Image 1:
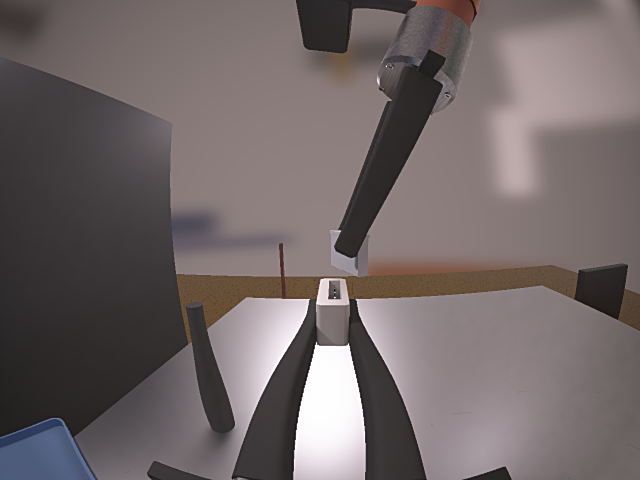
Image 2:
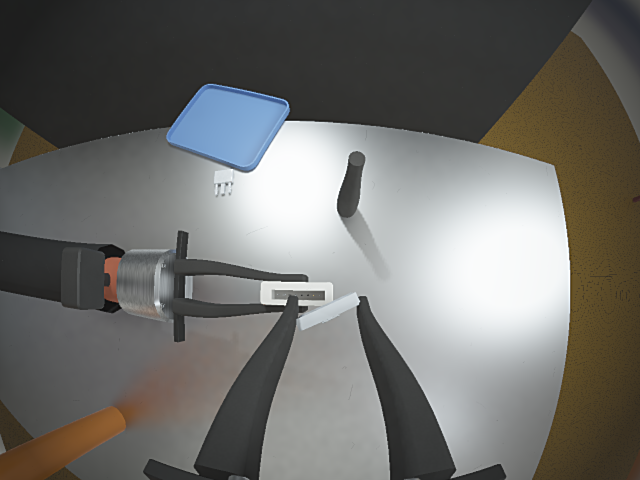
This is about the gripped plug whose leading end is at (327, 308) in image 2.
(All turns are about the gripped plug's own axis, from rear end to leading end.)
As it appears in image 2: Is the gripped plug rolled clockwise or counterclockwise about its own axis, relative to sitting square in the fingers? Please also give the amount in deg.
Counterclockwise, 25 degrees
